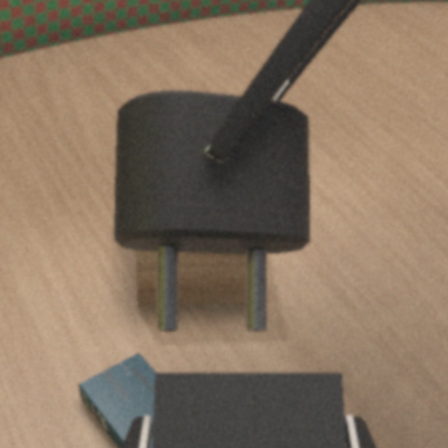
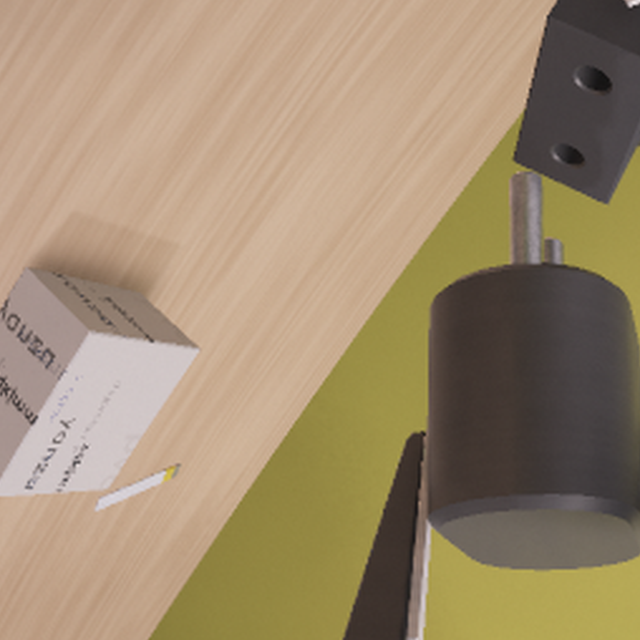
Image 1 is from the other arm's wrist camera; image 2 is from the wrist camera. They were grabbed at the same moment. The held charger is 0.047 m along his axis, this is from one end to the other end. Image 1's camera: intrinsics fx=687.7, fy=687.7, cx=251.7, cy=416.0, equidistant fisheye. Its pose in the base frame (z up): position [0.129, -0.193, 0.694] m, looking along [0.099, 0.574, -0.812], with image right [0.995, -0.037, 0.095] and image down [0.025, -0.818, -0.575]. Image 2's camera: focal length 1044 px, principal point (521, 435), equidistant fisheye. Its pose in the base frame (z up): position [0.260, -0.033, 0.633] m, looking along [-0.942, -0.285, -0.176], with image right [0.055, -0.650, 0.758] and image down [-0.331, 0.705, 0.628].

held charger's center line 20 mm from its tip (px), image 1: (213, 235)
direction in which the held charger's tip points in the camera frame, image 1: [0.00, 0.99, 0.11]
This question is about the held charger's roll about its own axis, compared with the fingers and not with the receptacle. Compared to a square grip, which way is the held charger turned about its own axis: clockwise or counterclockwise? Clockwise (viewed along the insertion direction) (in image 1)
counterclockwise
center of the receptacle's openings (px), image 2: (579, 120)
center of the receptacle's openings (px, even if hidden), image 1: (248, 387)
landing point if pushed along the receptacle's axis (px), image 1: (212, 387)
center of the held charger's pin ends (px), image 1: (213, 331)
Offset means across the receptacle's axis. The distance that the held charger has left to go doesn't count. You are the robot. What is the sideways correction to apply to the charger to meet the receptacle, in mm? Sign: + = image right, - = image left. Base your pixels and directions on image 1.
+7 mm
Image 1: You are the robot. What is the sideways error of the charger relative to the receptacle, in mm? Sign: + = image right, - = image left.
-7 mm
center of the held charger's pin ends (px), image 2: (537, 211)
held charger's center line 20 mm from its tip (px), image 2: (541, 343)
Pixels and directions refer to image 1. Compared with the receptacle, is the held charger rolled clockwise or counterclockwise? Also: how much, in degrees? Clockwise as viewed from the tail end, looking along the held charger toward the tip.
18° counterclockwise
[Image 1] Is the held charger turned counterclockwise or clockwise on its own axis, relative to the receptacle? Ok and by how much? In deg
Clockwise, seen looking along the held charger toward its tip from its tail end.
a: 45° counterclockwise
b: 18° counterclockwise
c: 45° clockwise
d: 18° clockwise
b
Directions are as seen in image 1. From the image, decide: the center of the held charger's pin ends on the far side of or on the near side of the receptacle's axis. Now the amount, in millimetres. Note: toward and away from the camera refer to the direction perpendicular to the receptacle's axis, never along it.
0 mm
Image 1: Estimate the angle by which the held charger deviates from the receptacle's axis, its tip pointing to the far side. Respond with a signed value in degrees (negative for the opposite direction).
25
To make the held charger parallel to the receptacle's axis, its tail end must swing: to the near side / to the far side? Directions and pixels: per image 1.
far side
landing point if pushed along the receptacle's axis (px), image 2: (572, 148)
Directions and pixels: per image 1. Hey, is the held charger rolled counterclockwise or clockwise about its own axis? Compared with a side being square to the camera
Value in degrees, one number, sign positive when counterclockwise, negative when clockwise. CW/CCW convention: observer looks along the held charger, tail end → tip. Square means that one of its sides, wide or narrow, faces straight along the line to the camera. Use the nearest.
16
